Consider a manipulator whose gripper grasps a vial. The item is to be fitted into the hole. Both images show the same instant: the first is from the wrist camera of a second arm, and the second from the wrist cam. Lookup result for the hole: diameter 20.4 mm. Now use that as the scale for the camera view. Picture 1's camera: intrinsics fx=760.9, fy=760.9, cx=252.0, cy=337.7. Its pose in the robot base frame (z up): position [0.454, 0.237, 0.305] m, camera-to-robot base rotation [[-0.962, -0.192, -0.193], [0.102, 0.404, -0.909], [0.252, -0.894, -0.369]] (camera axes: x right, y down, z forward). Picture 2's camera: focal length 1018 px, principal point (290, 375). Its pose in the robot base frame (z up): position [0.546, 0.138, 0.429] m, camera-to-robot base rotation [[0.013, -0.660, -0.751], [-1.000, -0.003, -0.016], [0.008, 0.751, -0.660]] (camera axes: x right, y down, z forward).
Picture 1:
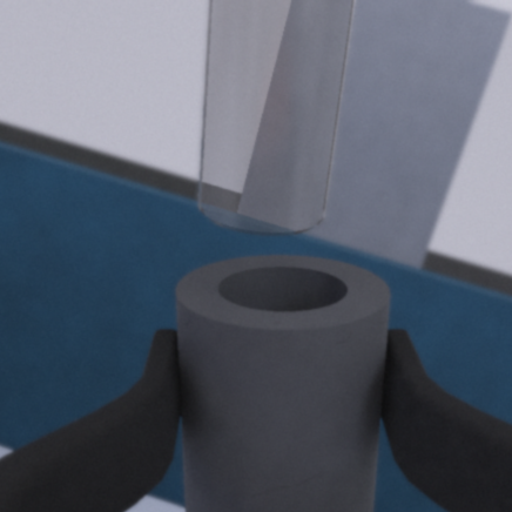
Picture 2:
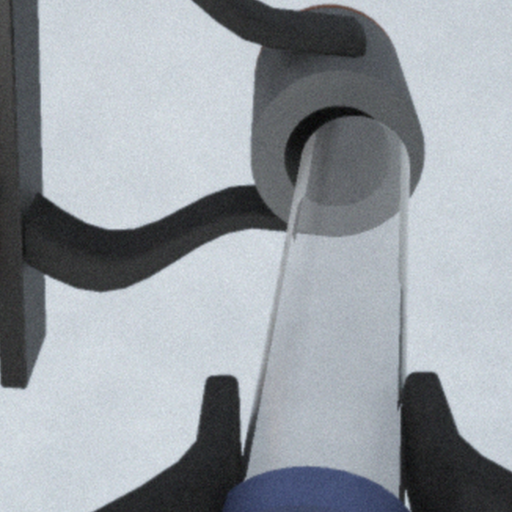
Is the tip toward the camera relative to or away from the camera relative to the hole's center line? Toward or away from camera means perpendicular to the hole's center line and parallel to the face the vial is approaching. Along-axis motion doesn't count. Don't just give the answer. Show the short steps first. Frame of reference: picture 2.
Picture 2: tip at (355, 165), hole at (337, 157)
Picture 1: tip at (261, 214), hole at (282, 287)
Let g be the gap along the axis, d the offset away from picture 2's camera, and s the offset to the right in picture 2
s ≈ 3.0 mm
In picture 2 it looks 1.7 mm out along the axis: 0.38 g + 0.93 d - 0.02 s = 1.7
In picture 1 it looks 11.2 mm out along the axis: 0.94 g + 0.11 d + 0.33 s = 11.2
Solving: g = 11.2 mm, d = -2.7 mm
Final answer: toward

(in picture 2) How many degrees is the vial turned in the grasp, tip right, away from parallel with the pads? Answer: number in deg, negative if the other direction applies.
+7

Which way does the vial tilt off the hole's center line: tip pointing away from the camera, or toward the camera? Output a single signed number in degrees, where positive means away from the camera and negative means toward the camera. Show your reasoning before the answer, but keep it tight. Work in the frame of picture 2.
If it were straight, the vial would be seen about 23° from end-on
It's seen about 27° from end-on
Its rear end leans 27 - 23 = 4° away from the camera, so its tip points toward the camera
Final answer: -4

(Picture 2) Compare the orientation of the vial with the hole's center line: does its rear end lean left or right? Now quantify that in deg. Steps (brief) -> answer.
Tip at (355, 165)
50 mm back along its center line: (338, 326)
If it were straight, that would be at (378, 304)
The difference has a component of 42.8 px left
At about 7.15 px/mm, that's 42.8 / 7.15 = 6.0 mm
Its rear end leans asin(6.0 / 50) = 7° that way, so its tip points right
Final answer: left, 7 degrees
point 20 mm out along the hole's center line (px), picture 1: (284, 158)
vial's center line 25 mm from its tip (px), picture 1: (277, 41)
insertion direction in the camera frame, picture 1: [0.00, 0.91, 0.41]
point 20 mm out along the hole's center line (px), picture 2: (343, 201)
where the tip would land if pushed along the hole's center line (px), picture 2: (351, 142)
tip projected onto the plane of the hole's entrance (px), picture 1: (260, 282)
